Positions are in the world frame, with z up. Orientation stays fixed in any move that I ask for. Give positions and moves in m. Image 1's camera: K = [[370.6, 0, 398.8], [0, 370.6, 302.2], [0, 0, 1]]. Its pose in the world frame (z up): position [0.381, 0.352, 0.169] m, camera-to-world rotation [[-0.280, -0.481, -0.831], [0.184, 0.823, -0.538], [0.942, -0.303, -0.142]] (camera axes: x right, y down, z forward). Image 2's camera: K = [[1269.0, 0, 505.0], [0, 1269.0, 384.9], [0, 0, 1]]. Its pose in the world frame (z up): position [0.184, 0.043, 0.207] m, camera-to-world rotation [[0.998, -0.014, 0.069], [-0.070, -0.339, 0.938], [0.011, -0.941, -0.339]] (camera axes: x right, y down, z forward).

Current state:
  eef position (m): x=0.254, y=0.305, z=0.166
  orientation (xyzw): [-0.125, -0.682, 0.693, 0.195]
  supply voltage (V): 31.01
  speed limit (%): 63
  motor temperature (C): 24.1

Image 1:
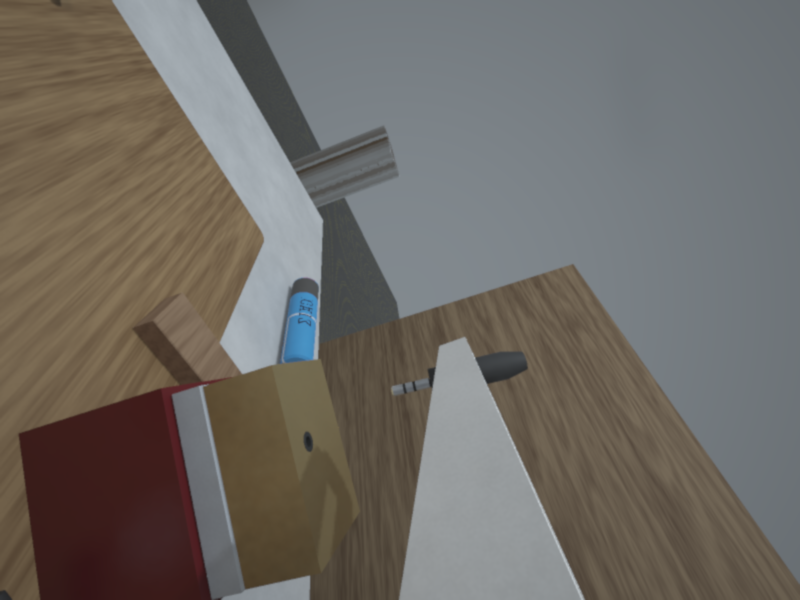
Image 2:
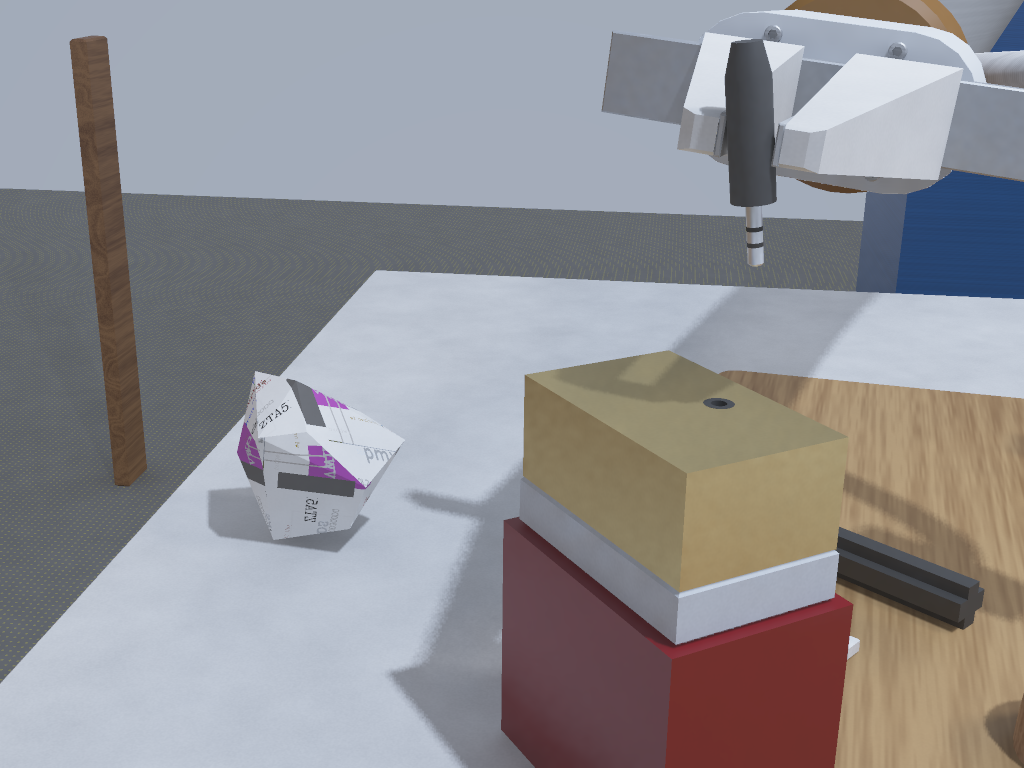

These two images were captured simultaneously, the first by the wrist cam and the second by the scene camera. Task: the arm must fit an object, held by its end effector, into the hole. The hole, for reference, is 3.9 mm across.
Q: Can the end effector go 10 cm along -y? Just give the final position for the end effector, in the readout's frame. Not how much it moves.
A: x=0.254, y=0.205, z=0.166
